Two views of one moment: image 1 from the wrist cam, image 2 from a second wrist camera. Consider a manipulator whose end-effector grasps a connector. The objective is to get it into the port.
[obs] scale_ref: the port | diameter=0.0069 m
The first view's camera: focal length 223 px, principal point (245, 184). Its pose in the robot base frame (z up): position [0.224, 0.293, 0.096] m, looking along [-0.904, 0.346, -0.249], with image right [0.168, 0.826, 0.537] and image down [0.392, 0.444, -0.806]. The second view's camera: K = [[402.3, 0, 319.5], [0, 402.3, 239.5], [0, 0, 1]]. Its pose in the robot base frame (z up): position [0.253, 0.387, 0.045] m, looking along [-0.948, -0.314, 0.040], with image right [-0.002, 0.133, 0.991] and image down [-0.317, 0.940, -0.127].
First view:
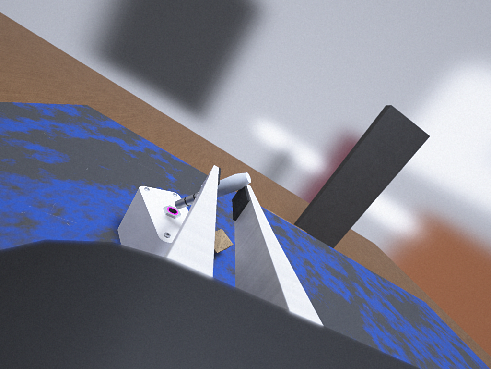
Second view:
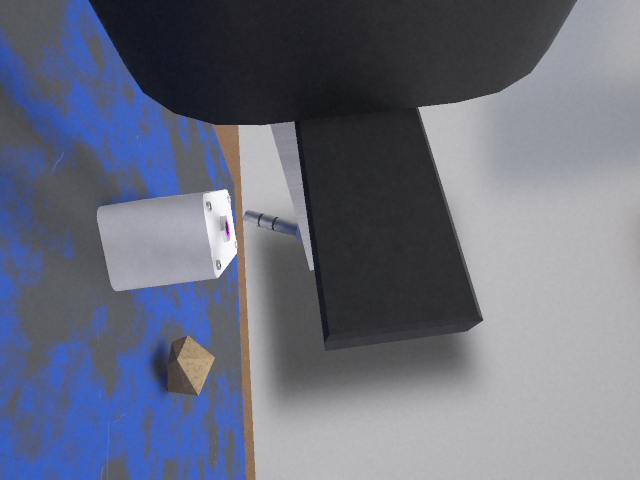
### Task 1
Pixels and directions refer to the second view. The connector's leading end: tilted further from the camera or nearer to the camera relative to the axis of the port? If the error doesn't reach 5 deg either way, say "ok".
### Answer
Further
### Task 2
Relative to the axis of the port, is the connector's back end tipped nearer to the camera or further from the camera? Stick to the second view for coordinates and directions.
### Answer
Nearer
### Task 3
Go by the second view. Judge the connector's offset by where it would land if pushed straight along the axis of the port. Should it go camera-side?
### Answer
No.
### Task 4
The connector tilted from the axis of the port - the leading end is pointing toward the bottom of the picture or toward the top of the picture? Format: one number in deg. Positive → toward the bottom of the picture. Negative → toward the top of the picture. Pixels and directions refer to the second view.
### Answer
-18
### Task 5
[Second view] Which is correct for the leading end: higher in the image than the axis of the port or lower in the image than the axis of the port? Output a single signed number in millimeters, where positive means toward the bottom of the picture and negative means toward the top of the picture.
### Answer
-4.5
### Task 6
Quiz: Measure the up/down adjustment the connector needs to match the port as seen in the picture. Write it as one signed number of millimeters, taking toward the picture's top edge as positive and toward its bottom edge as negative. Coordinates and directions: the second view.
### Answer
-4.5 mm
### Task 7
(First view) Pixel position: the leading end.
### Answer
(177, 205)
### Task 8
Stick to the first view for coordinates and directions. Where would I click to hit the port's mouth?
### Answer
(172, 210)
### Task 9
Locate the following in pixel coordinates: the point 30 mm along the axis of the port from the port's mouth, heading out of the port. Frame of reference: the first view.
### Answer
(191, 178)
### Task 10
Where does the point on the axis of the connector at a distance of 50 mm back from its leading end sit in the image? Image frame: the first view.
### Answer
(239, 181)
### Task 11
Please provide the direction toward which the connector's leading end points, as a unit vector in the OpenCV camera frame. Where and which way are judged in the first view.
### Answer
[-0.88, 0.33, 0.34]
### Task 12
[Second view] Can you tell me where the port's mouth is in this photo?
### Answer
(227, 228)
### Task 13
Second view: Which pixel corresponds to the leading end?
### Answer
(245, 216)
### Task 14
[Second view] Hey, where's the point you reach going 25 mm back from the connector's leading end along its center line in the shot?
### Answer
(292, 228)
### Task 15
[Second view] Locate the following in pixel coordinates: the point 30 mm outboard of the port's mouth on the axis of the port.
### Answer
(288, 220)
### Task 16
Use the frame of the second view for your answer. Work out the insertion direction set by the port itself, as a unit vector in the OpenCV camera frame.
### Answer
[-0.99, 0.13, -0.04]
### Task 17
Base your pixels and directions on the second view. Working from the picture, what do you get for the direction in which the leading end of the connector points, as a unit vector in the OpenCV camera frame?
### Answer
[-0.88, -0.23, 0.42]
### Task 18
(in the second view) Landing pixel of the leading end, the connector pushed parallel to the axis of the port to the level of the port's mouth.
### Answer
(222, 219)
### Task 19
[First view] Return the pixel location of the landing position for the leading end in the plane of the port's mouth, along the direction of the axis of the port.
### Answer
(169, 217)
